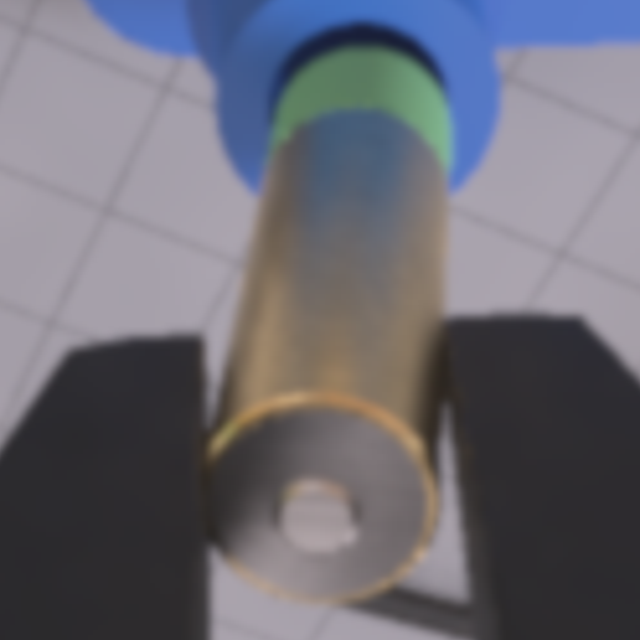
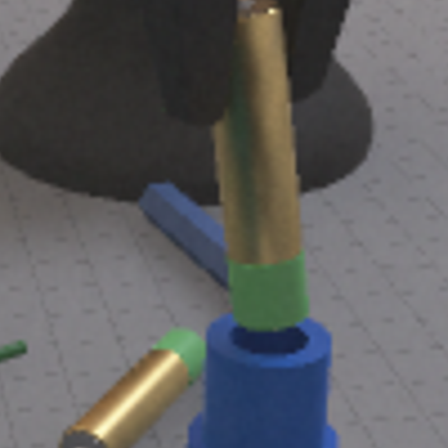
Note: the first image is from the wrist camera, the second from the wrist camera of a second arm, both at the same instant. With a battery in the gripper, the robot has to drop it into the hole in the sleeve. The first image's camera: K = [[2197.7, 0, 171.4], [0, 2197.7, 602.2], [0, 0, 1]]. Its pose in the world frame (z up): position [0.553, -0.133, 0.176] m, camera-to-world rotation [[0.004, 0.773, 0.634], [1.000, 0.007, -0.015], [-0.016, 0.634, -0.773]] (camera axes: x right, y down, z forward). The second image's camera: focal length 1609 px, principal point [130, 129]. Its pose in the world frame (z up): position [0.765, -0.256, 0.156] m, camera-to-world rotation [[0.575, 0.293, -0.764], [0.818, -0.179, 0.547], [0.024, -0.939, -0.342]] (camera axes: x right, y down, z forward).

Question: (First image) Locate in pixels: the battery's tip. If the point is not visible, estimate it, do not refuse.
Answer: [362, 131]
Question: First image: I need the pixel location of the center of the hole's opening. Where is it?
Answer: [357, 105]
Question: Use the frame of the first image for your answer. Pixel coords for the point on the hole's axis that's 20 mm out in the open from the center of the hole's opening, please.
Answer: [375, 276]
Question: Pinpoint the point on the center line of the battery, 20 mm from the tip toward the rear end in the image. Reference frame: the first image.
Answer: [346, 272]
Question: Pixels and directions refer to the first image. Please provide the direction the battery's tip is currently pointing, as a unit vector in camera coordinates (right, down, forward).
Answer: [0.12, -0.55, 0.83]
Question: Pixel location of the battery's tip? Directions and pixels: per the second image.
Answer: [271, 315]
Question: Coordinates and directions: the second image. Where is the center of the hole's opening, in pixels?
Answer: [269, 337]
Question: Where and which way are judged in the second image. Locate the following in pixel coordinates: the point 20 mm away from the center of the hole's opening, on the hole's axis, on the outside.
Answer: [276, 203]
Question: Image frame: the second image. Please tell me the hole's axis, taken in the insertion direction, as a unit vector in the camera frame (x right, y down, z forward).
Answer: [-0.02, 0.94, 0.34]
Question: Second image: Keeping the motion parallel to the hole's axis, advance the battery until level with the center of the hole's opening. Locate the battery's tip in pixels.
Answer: [270, 336]
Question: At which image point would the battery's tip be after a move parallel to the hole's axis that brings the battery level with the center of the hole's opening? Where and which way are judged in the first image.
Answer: [360, 106]
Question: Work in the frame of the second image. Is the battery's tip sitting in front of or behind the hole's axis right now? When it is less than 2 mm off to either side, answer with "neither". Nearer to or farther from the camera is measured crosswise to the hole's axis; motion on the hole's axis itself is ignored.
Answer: neither
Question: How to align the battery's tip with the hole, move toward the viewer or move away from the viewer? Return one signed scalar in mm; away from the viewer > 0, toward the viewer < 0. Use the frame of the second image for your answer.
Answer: -0.1
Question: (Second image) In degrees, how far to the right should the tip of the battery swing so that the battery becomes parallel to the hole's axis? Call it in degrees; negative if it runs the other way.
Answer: -8
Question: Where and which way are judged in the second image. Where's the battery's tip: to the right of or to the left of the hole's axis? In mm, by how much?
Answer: 0.2 mm right
